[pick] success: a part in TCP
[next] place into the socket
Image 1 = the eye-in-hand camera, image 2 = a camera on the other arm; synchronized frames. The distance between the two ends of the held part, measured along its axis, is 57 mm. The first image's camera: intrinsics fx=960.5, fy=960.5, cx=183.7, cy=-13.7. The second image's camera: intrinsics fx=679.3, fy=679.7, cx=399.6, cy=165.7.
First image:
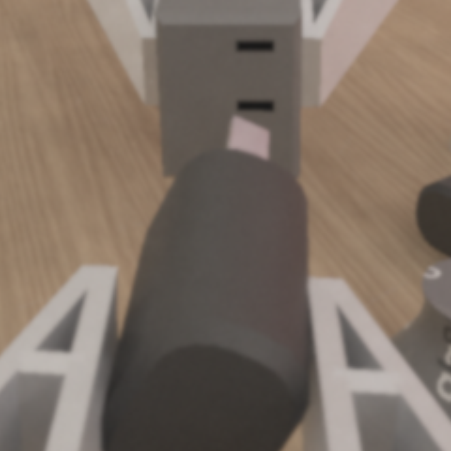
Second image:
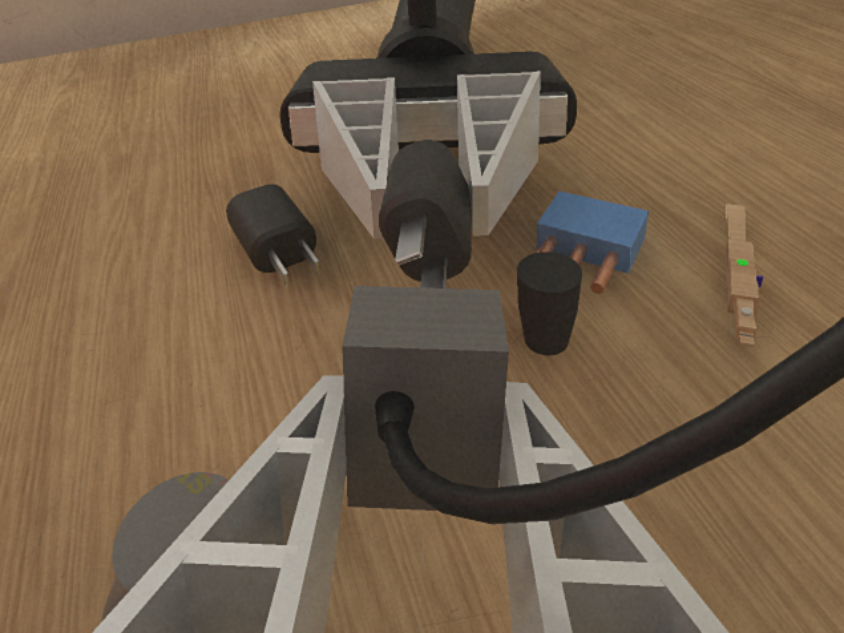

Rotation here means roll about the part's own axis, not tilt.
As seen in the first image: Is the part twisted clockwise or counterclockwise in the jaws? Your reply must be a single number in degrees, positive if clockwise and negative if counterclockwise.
22.9

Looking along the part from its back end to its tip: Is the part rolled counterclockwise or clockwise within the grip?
Clockwise

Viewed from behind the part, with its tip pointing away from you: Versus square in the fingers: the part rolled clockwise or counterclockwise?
Clockwise
